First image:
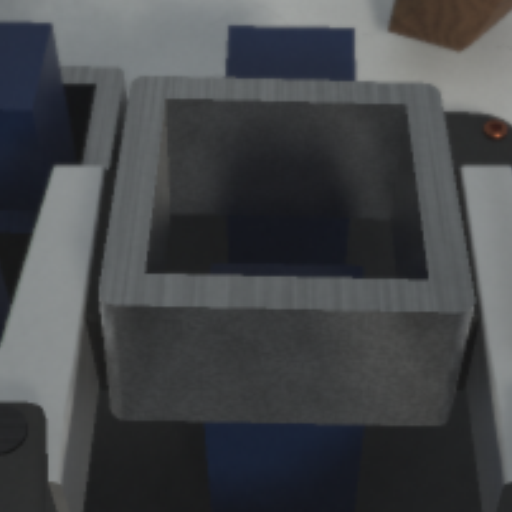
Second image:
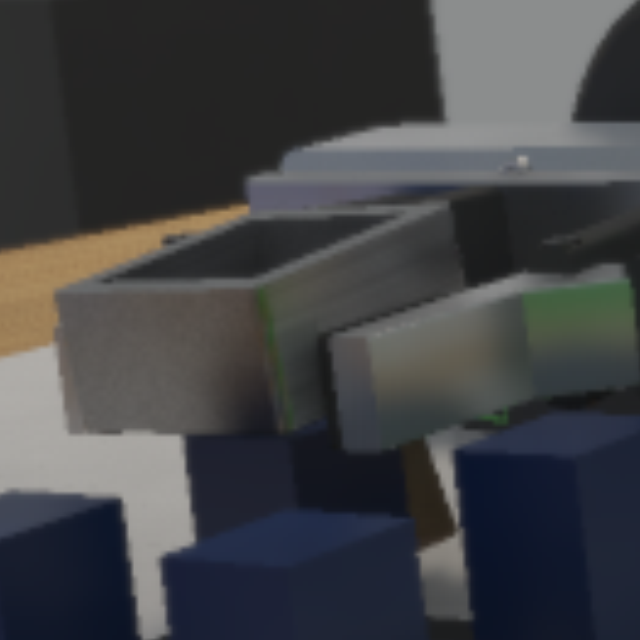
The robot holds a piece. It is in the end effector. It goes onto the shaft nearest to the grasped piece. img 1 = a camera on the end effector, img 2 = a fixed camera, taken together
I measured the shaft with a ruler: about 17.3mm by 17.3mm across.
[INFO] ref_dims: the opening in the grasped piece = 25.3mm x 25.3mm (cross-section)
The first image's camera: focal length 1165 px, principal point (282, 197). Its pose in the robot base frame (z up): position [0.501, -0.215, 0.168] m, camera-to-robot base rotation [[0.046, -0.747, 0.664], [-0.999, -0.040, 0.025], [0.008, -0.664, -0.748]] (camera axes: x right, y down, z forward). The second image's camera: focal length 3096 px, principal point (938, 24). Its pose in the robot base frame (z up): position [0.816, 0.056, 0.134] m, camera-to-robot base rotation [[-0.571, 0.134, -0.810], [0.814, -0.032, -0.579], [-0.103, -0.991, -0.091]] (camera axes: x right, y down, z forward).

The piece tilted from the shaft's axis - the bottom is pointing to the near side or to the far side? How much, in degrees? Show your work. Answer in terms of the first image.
If it were straight, the piece would be seen about 37° from end-on
It's seen about 42° from end-on
Its tail end leans 42 - 37 = 5° to the far side, so its bottom points to the near side
=> Near side, 5 degrees

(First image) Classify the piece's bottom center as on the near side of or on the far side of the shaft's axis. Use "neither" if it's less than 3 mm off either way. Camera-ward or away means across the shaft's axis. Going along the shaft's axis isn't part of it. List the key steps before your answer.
The first image: bottom at (280, 298), shaft at (286, 326)
The second image: bottom at (284, 386), shaft at (289, 419)
Let g be the gap along the axis, d the offset away from the first image's camera, and s the offset to the right in the first image
s ≈ -0.6 mm
In the first image it looks 3.0 mm out along the axis: 0.58 g + 0.82 d = 3.0
In the second image it looks 3.9 mm out along the axis: 0.98 g - 0.13 d + 0.14 s = 3.9
Solving: g = 4.2 mm, d = 0.7 mm
=> neither

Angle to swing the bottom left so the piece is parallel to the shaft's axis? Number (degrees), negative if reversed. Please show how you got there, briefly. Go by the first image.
Bottom at (280, 298)
10 mm back along its center line: (284, 230)
If it were straight, that would be at (281, 238)
The difference has a component of 2.6 px right
At about 9.96 px/mm, that's 2.6 / 9.96 = 0.3 mm
Its tail end leans asin(0.3 / 10) = 2° that way, so its bottom points left
=> -2

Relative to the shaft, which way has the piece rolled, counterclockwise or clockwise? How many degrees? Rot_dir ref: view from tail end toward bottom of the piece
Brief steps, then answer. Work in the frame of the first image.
Across its bottom, its midline runs from (125, 294) to (435, 301)
Matched to the shaft, that would run from (125, 292) to (435, 303)
So it's rolled about 1° counterclockwise
=> Counterclockwise, 1 degree
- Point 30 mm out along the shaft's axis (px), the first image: (289, 131)
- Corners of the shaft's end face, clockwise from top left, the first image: (211, 262), (363, 265), (368, 396), (201, 393)
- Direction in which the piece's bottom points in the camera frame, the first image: [-0.04, 0.74, 0.68]
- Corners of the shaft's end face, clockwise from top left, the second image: (181, 435), (289, 400), (396, 404), (289, 441)
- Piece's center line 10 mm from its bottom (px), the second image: (265, 302)
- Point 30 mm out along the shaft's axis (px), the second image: (257, 163)
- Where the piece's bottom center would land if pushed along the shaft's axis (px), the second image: (288, 421)
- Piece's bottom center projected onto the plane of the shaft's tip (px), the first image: (280, 320)
